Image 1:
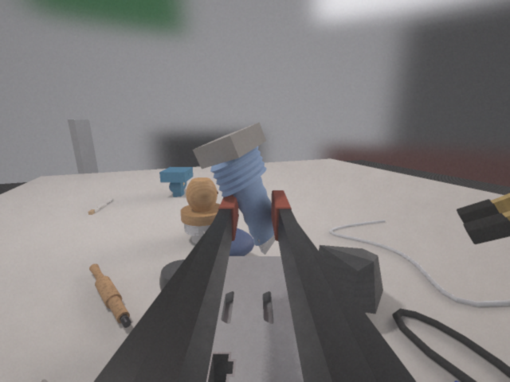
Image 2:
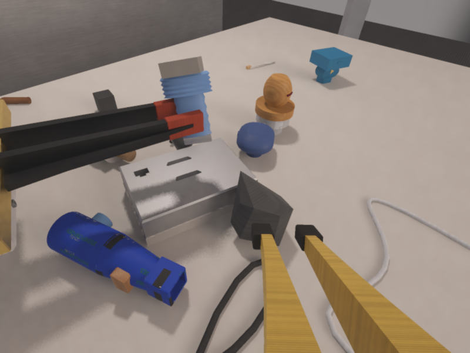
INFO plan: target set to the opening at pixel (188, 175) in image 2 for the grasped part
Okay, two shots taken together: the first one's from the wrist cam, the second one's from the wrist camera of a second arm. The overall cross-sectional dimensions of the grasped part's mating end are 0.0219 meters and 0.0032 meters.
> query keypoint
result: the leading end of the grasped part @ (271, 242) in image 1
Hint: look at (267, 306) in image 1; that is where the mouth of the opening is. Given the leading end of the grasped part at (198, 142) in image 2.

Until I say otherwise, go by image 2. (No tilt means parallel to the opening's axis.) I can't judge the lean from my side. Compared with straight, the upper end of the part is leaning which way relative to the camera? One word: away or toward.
away
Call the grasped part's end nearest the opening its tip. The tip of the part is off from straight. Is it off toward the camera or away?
toward
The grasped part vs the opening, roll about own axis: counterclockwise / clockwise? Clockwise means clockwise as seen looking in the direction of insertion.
clockwise
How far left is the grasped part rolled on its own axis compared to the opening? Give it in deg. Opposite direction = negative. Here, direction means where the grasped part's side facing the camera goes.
30.2
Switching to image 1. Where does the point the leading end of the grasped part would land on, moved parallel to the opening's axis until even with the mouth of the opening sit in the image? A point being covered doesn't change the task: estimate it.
(270, 293)
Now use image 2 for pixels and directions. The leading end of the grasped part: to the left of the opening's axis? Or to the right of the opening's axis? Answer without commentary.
right
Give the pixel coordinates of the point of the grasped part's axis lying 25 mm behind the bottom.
(191, 110)
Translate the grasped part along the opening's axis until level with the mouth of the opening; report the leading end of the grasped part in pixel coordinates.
(200, 172)
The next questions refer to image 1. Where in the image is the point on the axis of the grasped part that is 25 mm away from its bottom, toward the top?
(254, 201)
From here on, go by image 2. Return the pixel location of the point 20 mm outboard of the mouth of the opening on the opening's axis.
(186, 156)
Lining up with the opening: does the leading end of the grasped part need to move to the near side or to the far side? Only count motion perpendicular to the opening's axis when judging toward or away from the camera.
near side
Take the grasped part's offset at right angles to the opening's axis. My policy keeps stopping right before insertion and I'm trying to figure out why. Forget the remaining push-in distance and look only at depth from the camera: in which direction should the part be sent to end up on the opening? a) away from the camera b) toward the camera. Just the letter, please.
b
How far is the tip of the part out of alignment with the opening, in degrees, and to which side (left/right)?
8.6 degrees, right
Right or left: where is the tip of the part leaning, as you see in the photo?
right
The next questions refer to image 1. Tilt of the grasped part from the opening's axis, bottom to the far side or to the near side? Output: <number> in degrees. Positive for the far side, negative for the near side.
2.6
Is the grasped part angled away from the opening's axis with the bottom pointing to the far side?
yes
